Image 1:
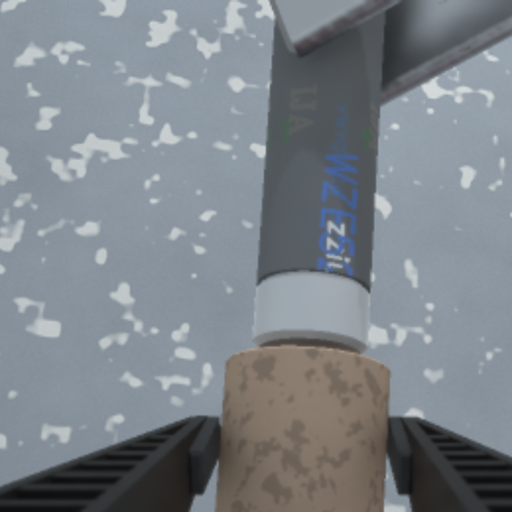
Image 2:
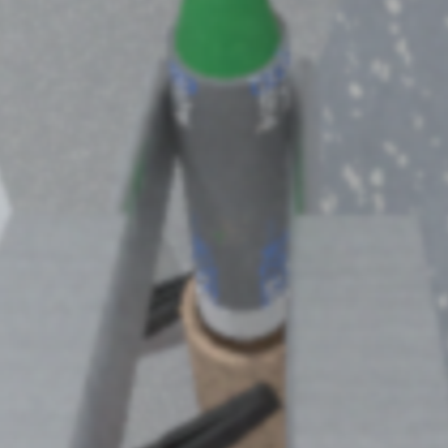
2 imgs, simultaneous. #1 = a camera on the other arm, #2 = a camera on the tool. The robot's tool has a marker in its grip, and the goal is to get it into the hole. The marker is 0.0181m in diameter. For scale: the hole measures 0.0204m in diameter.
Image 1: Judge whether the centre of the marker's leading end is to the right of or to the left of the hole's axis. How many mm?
0.0 mm

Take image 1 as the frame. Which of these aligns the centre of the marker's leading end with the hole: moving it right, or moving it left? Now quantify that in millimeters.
0.0 mm

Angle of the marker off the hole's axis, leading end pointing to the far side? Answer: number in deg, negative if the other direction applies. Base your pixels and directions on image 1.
0.0

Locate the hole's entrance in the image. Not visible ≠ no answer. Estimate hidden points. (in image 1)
[308, 367]

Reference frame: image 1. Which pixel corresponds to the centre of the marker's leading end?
[309, 352]

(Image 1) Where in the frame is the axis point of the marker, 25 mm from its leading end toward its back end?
[318, 200]

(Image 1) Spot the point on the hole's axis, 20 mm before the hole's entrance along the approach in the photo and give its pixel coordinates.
[315, 245]

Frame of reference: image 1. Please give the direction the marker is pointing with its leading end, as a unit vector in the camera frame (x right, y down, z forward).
[-0.05, 0.99, -0.14]

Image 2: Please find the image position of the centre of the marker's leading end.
[245, 299]

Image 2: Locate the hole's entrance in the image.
[247, 305]

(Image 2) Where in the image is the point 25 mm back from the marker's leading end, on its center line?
[239, 225]

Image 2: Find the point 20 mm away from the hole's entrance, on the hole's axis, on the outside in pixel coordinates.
[243, 248]

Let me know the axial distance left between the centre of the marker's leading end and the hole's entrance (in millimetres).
2.4

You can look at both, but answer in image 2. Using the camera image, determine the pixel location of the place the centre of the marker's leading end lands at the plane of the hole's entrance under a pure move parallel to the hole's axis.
[245, 306]

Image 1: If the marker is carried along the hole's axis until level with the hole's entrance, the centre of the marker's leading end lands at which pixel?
[308, 366]
